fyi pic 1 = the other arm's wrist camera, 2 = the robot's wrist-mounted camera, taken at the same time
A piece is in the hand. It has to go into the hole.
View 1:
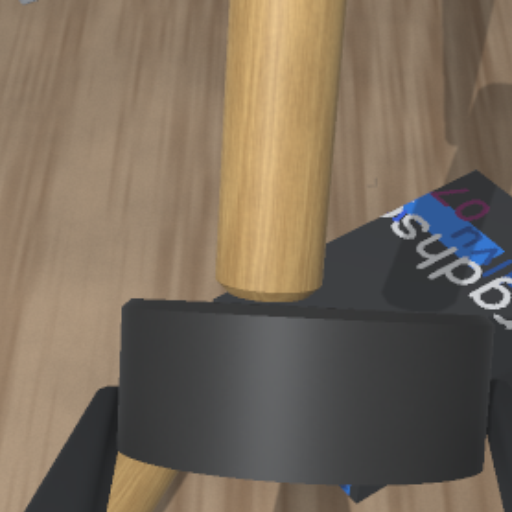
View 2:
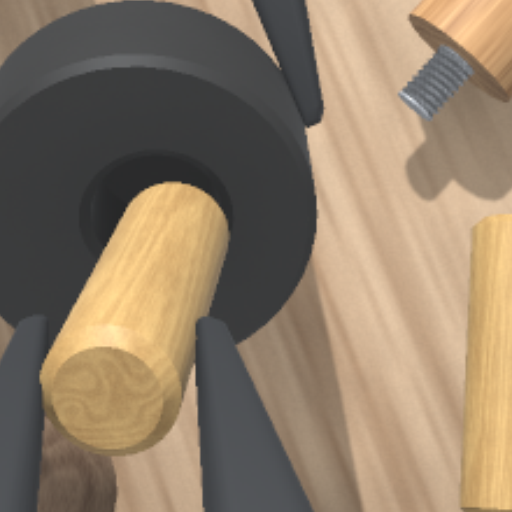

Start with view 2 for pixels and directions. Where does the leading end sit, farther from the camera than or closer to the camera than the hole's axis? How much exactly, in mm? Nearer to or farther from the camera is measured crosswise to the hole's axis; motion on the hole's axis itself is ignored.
farther, 1 mm

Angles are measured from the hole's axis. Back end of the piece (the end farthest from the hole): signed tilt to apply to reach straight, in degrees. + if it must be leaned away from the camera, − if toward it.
12°

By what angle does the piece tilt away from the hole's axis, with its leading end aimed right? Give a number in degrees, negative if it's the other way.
+7

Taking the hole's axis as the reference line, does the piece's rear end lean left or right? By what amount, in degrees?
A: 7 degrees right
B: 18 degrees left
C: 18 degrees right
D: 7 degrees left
D

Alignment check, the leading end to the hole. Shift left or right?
left

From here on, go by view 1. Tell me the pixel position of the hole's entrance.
(282, 305)

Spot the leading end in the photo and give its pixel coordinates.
(267, 292)

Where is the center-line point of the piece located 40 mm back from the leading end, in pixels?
(286, 30)

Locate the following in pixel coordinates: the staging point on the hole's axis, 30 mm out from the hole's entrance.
(292, 114)

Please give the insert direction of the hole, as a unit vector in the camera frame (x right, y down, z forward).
[-0.05, 0.99, 0.13]

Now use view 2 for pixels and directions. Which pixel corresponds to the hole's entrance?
(155, 219)

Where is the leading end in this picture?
(175, 231)

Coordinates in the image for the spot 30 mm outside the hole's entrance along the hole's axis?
(152, 321)

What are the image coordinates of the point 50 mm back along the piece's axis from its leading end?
(126, 351)

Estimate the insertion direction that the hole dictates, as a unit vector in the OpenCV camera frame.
[0.08, -0.58, 0.81]

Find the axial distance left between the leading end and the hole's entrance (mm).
2 mm

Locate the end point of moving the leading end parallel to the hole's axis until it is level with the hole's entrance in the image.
(175, 225)

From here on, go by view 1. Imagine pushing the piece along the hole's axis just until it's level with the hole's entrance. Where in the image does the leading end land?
(267, 304)

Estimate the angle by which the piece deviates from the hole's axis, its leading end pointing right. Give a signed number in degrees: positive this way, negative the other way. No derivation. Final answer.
-1

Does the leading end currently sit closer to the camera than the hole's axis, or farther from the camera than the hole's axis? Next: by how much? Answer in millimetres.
farther, 2 mm

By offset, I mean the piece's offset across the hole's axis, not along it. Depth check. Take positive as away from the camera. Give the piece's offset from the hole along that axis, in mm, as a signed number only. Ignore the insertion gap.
+2
